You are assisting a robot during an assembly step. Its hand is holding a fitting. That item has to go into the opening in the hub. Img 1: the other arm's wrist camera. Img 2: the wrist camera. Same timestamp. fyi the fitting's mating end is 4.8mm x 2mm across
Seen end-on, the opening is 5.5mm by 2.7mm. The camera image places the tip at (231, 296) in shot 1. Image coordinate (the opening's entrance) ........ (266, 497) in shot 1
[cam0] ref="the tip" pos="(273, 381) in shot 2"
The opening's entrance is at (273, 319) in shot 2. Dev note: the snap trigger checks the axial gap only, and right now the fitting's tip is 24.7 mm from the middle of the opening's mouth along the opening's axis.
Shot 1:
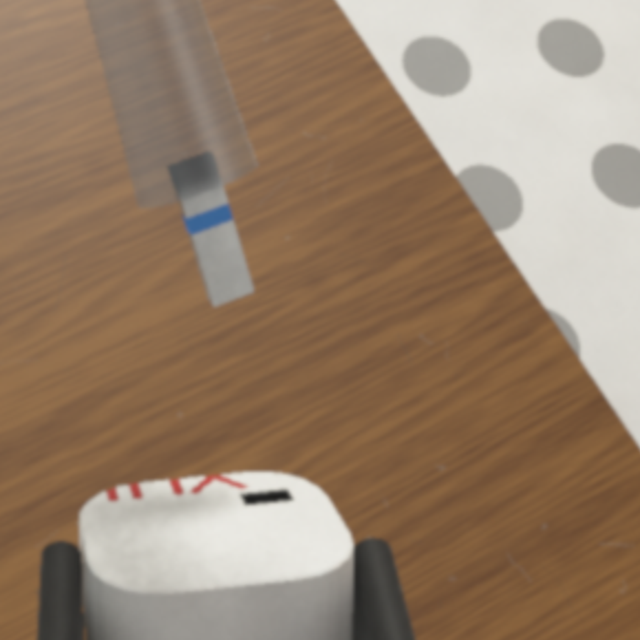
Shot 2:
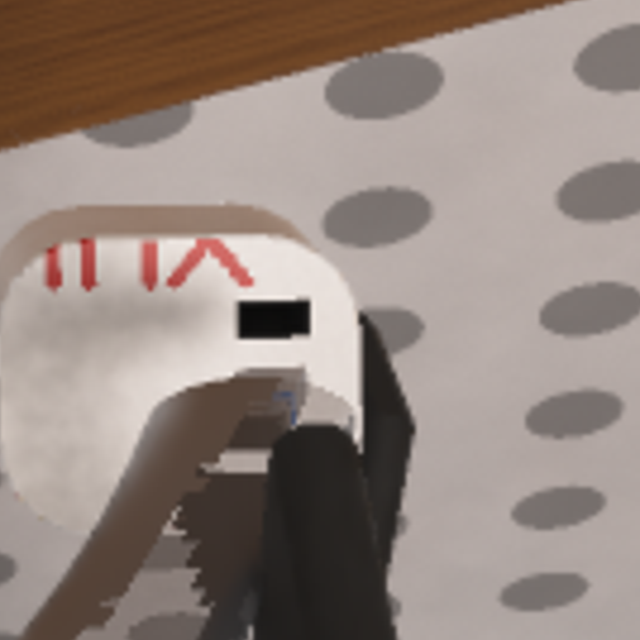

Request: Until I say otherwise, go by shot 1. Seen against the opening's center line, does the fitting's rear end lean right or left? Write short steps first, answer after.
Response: Tip at (231, 296)
30 mm back along its center line: (153, 38)
If it were straight, that would be at (226, 24)
The difference has a component of 72.9 px left
At about 9.65 px/mm, that's 72.9 / 9.65 = 7.6 mm
Its rear end leans asin(7.6 / 30) = 15° that way, so its tip points right
Answer: Left
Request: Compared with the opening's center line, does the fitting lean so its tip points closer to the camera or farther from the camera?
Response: Farther
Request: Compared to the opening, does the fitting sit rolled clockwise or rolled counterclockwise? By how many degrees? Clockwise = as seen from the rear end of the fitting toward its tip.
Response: 5° counterclockwise
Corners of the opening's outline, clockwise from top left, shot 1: (240, 494), (286, 489), (292, 500), (246, 505)
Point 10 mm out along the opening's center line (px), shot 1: (265, 417)
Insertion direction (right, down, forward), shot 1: [0.04, 0.96, 0.27]
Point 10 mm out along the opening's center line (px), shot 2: (292, 344)
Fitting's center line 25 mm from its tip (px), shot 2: (226, 467)
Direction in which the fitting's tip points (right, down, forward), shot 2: [0.24, 0.01, 0.97]
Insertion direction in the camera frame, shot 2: [-0.02, 0.01, 1.00]
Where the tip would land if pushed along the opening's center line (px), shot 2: (227, 313)
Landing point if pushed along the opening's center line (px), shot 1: (235, 498)
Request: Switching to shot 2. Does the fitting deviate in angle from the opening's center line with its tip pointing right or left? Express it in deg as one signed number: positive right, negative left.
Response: +15
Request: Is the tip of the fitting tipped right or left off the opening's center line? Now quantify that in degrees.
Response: 15° right
